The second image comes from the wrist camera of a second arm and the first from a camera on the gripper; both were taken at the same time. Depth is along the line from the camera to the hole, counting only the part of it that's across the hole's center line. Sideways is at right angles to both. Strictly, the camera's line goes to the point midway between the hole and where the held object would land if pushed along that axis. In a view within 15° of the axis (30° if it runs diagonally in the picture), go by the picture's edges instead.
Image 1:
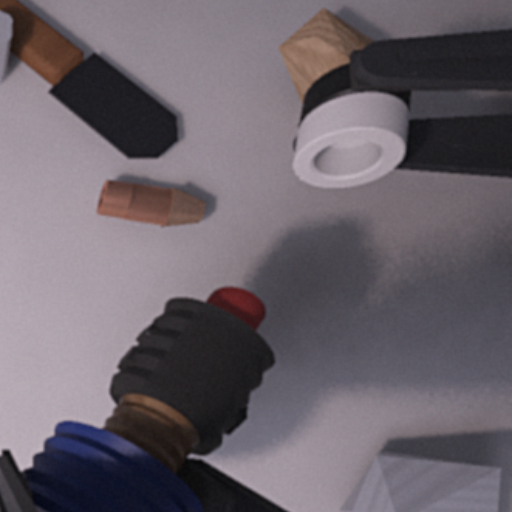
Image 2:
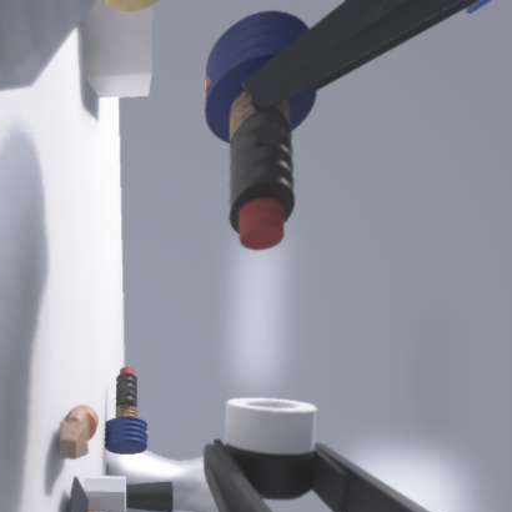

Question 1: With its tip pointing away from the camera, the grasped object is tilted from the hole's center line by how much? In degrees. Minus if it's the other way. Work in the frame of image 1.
12

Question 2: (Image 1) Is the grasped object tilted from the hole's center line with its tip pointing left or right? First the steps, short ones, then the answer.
Tip at (238,304)
50 mm back along its center line: (131,459)
If it were straight, that would be at (205,497)
The difference has a component of 74.2 px left
At about 4.79 px/mm, that's 74.2 / 4.79 = 15.5 mm
Its rear end leans asin(15.5 / 50) = 18° that way, so its tip points right
Answer: right
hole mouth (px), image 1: (346,160)
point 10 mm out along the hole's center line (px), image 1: (342,192)
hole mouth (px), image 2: (269,403)
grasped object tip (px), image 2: (261,239)
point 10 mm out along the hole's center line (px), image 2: (271,368)
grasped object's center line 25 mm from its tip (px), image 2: (260,173)
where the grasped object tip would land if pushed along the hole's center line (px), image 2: (254,394)
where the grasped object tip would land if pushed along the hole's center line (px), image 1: (265,141)

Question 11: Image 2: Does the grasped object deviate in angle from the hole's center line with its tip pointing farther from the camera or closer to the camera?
closer

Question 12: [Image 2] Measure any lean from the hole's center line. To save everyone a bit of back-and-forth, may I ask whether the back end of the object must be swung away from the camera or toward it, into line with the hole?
Toward

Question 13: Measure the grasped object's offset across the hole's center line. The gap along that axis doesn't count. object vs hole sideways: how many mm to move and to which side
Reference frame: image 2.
4.5 mm, right

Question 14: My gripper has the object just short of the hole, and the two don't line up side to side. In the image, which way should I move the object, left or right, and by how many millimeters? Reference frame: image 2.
Right, 4.5 mm
